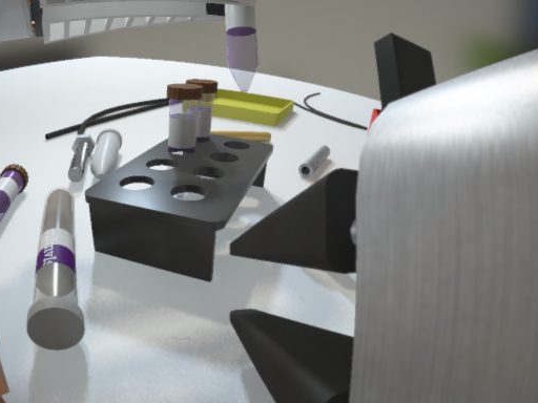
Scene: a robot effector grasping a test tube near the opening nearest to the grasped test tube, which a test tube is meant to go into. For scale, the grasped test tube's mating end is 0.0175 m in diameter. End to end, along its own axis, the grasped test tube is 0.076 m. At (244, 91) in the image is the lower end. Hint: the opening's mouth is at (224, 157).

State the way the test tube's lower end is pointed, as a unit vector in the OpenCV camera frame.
[0.05, 0.97, 0.25]
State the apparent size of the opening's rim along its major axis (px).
29 px
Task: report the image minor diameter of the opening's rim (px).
9 px
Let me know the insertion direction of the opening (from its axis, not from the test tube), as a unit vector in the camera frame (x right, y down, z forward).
[-0.11, 0.82, 0.56]
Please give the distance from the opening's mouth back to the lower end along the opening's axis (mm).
43.6 mm
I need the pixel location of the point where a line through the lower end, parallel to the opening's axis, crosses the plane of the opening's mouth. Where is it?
(236, 160)
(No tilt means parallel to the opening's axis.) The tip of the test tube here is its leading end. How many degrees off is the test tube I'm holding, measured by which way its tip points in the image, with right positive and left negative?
8.8°
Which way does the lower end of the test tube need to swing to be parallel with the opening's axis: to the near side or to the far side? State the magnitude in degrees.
Far side, 19.6°
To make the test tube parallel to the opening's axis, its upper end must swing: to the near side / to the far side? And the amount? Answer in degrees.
Near side, 19.6°
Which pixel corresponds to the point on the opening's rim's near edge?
(223, 162)
